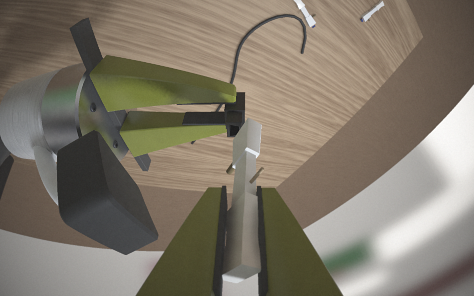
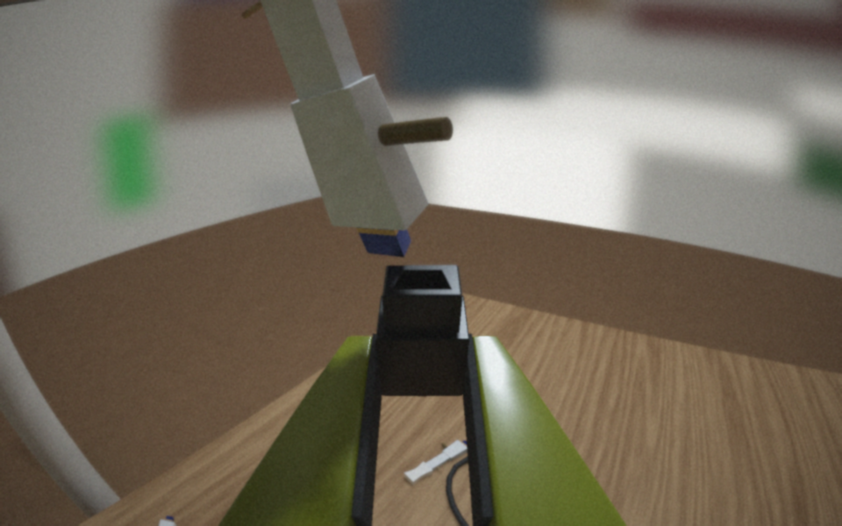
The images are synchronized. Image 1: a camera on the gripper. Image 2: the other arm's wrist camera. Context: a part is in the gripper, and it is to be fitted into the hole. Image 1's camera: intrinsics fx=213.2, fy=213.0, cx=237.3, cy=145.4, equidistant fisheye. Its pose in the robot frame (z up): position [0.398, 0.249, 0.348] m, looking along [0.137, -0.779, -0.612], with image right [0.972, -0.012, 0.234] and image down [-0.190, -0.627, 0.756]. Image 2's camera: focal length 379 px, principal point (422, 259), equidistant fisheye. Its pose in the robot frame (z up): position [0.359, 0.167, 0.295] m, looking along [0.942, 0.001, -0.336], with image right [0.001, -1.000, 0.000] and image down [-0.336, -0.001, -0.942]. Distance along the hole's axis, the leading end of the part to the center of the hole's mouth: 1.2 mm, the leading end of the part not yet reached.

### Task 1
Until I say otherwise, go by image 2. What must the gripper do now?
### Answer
Tilt the part's rear end 16 degrees right, pivoting on its tip. Roll it 29 degrees counterclockwise, as seen from its rear end. Shift the part 4.7 mm right and 7.0 mm toward the camera. Then slide it straight in.
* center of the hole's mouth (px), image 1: (234, 130)
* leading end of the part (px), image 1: (247, 125)
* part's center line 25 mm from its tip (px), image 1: (245, 156)
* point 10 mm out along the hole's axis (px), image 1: (233, 145)
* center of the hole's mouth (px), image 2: (422, 279)
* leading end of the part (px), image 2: (392, 248)
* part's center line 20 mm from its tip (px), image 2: (349, 138)
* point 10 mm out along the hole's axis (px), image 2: (422, 222)
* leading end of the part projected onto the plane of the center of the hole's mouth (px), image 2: (392, 254)
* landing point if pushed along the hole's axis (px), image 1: (247, 124)
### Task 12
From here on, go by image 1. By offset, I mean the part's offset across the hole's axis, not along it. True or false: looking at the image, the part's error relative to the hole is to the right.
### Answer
True
